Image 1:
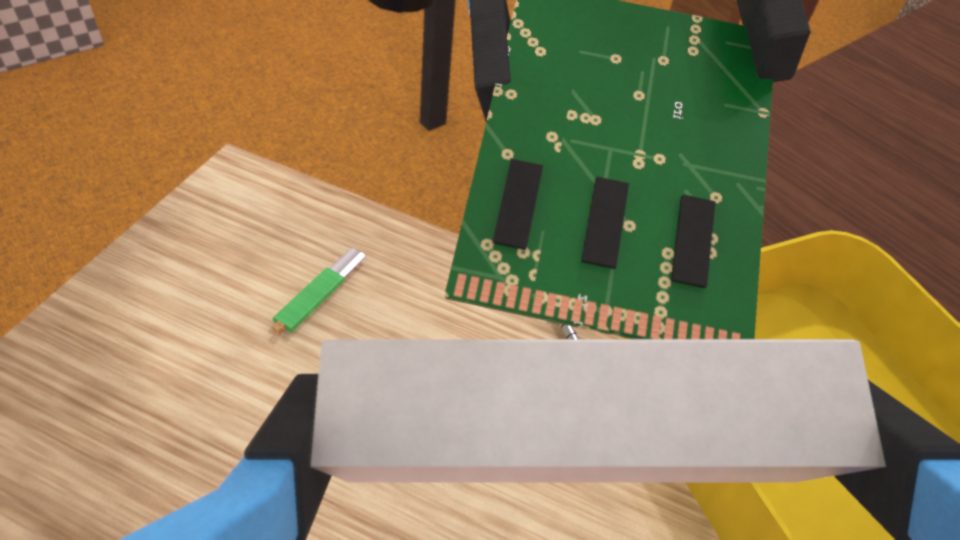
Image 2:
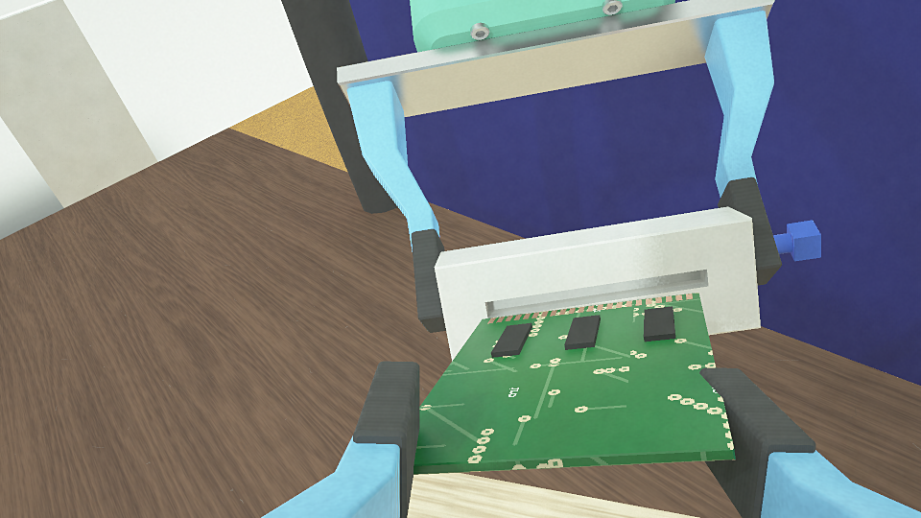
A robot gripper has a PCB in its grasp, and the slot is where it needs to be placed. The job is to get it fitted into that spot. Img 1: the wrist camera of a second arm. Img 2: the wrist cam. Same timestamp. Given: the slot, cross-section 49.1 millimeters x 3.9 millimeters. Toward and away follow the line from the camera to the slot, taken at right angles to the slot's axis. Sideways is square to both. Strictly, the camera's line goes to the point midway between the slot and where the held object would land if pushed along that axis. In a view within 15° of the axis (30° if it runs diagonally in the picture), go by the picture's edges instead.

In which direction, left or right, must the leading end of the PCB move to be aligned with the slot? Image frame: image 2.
Right
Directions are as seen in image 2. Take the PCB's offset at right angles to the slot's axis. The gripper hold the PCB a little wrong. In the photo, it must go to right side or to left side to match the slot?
Right side
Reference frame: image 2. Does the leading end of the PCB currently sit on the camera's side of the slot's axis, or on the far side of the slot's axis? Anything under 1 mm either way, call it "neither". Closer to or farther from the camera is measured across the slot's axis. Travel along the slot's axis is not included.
neither
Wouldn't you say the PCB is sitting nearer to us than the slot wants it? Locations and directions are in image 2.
No
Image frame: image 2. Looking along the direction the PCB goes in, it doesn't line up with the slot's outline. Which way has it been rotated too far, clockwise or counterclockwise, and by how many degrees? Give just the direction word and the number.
counterclockwise 3
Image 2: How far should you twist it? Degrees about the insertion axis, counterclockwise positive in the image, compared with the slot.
-3
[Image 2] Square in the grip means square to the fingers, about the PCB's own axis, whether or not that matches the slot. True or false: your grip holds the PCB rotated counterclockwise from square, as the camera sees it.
True
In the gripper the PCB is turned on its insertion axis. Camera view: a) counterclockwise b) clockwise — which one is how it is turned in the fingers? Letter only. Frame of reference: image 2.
a
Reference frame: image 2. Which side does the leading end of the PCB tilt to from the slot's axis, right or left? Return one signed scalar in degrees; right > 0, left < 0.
11
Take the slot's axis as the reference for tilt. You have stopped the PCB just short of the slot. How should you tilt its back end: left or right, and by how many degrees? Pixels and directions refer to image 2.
Right, 11°
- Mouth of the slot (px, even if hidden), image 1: [580, 360]
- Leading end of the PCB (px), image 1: [596, 330]
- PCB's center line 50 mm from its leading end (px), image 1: [638, 61]
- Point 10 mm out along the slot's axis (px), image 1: [576, 295]
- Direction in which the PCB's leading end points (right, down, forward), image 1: [-0.21, 0.91, -0.35]
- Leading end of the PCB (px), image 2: [585, 309]
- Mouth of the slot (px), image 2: [595, 294]
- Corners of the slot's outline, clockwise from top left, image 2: [485, 302], [706, 269], [708, 286], [487, 318]
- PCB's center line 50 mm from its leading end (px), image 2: [553, 420]
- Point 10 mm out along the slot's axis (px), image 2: [601, 308]
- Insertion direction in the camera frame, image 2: [0.07, -0.23, 0.97]
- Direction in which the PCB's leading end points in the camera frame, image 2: [0.27, -0.25, 0.93]
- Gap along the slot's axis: 5.0 mm
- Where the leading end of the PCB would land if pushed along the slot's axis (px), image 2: [583, 302]
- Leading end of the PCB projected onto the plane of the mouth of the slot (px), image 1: [598, 362]
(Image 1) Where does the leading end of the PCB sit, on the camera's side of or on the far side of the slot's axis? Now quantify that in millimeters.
Far side, 2.0 mm
